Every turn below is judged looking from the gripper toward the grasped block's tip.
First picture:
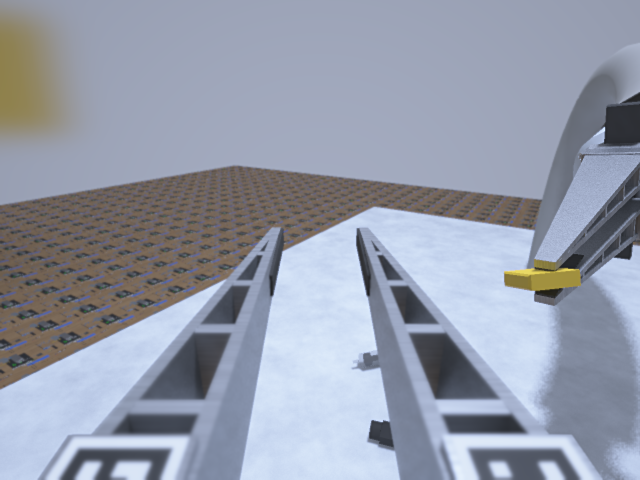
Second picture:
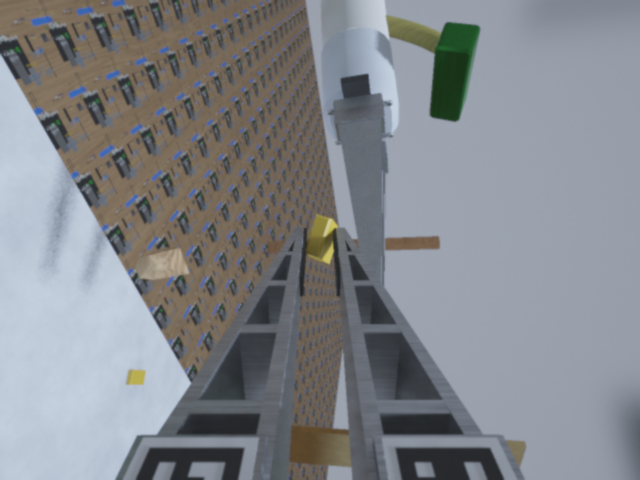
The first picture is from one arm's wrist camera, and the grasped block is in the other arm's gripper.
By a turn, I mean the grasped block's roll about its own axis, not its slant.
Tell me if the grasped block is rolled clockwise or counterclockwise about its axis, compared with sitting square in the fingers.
clockwise
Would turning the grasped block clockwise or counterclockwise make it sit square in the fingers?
counterclockwise
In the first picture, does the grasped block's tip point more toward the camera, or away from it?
toward
